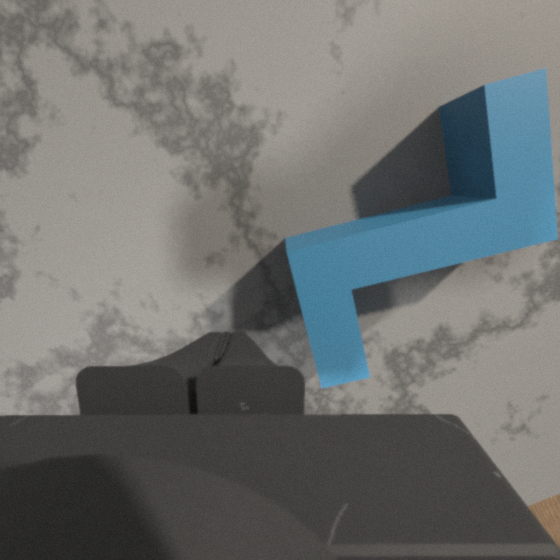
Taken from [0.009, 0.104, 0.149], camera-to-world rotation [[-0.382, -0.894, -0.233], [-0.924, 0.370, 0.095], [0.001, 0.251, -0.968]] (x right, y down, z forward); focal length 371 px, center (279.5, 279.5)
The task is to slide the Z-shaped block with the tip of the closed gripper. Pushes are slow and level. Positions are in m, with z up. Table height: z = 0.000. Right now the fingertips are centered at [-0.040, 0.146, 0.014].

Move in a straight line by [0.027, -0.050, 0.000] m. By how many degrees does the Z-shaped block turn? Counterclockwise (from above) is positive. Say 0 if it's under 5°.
-14

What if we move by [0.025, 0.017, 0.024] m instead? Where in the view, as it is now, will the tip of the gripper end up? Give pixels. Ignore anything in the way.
[136, 330]

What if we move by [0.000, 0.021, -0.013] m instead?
[187, 351]

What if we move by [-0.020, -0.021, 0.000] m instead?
[295, 372]
